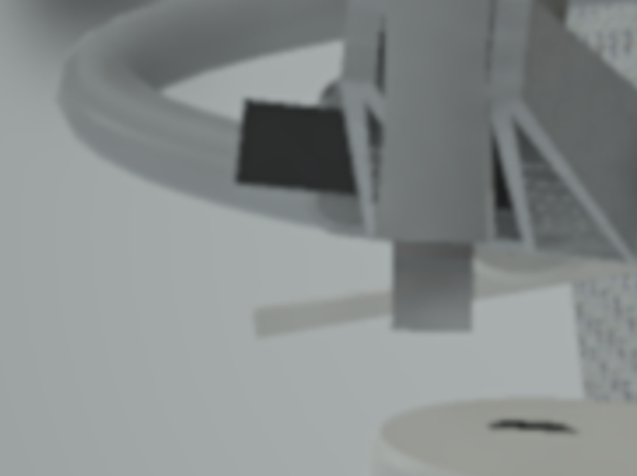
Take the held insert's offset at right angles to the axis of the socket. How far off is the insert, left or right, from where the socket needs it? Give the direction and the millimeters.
8.8 mm left
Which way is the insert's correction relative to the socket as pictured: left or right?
Right
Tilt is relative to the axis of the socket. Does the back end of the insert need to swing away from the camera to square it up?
Yes
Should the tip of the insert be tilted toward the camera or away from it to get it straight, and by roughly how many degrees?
Toward the camera, 5°
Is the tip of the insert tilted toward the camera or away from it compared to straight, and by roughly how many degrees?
Away from the camera, 5°
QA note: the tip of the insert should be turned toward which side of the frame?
Left
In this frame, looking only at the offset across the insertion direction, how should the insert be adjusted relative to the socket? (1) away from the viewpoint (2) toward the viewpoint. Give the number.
2
